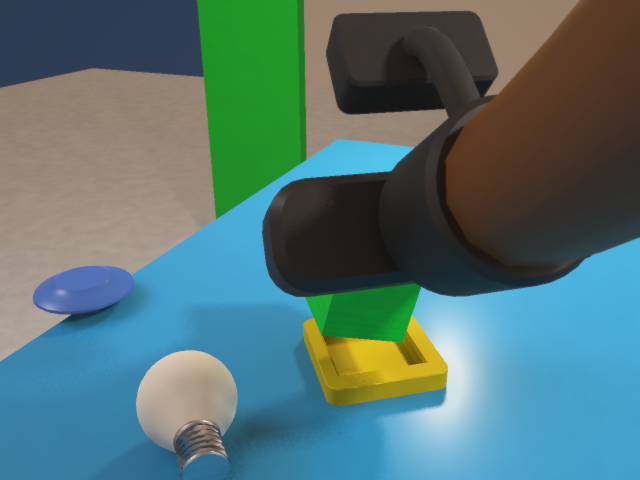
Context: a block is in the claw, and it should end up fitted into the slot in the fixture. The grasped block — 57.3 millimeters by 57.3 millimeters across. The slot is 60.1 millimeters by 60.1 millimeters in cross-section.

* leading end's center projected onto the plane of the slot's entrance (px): (350, 350)

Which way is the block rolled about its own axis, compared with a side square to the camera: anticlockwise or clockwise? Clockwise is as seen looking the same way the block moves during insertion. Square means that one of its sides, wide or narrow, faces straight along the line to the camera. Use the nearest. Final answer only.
anticlockwise

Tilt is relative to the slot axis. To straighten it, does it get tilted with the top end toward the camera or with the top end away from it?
Top toward

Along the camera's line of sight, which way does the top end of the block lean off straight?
Away from the camera
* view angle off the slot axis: 56°

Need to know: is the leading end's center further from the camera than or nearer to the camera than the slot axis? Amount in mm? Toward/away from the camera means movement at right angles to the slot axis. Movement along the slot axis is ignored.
10 mm nearer

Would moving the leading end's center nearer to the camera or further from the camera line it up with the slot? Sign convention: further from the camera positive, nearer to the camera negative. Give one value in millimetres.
10
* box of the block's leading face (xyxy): [302, 292, 402, 342]
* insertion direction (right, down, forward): [0.00, 0.91, 0.42]
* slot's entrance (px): (369, 343)
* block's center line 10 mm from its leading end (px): (354, 304)
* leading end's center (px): (350, 316)
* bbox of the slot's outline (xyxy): [319, 316, 423, 374]
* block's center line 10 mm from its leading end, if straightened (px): (351, 304)

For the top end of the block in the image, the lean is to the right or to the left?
right

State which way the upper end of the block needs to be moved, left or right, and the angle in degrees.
Left, 14 degrees
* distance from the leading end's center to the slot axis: 17 mm
